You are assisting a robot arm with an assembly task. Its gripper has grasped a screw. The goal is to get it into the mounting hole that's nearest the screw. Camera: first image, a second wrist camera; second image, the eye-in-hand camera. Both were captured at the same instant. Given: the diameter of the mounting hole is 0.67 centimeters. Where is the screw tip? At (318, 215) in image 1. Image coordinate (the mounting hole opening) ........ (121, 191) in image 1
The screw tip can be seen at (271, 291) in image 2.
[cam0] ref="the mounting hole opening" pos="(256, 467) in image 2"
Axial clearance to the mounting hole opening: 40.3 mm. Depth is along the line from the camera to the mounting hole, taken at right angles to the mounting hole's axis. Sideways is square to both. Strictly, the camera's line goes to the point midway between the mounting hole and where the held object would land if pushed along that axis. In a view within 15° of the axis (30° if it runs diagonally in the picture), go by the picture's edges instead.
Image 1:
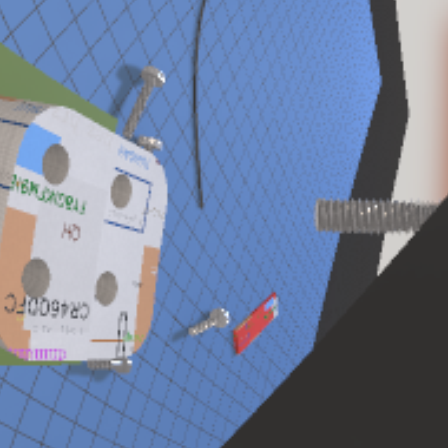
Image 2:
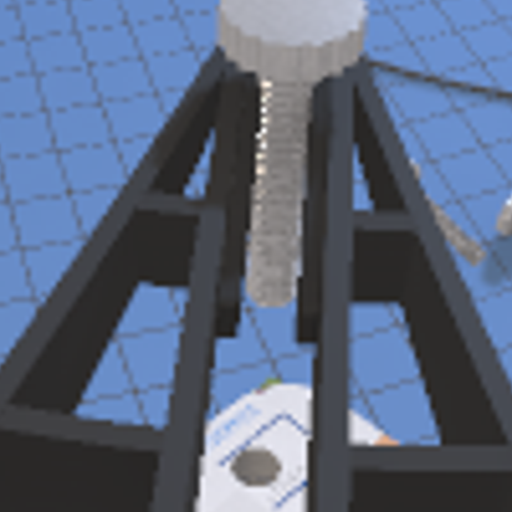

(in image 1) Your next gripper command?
Swing the screw's rear end 4.0° toward the bottom of the picture and 5.2° to the near side, pivoting on its tip. Move the screw 2 mm toward the bottom of the picture and 2 mm to the near side. Then guide it straight in.
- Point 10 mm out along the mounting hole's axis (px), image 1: (161, 199)
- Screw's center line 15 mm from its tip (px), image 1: (406, 217)
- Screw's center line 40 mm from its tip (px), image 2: (292, 13)
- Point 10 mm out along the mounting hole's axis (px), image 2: (259, 434)
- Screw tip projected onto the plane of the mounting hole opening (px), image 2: (257, 450)
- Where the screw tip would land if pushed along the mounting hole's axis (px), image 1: (129, 185)
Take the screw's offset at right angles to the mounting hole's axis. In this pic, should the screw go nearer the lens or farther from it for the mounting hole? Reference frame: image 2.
Nearer
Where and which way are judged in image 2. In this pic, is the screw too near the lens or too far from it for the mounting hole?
Too far
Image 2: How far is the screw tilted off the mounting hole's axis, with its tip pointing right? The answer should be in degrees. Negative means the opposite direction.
0.5
